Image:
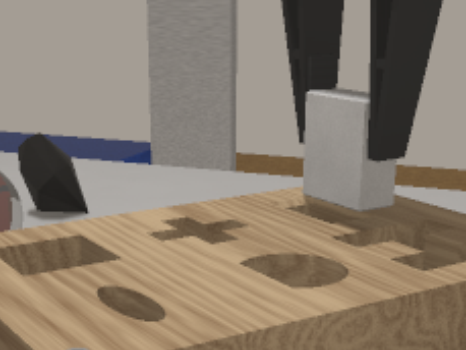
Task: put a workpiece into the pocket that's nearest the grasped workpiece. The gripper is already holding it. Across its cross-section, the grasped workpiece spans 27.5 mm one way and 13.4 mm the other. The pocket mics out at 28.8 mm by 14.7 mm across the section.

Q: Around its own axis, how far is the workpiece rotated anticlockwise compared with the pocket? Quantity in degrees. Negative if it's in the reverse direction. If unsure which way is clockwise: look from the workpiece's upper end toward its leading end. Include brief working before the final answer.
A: Across its leading end, its midline runs from (330, 203) to (361, 197)
Matched to the pocket, that would run from (330, 203) to (361, 197)
So it's rolled about 0°
Answer: 0
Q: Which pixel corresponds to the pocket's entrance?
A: (322, 209)
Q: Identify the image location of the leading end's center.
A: (346, 200)
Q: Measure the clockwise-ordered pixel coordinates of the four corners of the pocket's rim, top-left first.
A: (278, 203), (313, 197), (368, 215), (332, 221)
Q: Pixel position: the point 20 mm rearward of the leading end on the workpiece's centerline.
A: (349, 135)
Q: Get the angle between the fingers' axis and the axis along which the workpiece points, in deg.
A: 1
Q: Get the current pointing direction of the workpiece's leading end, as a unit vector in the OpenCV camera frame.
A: [0.01, 0.93, 0.37]
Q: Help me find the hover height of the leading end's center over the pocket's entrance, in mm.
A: 6.0
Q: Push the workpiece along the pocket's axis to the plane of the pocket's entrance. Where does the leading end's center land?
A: (345, 219)
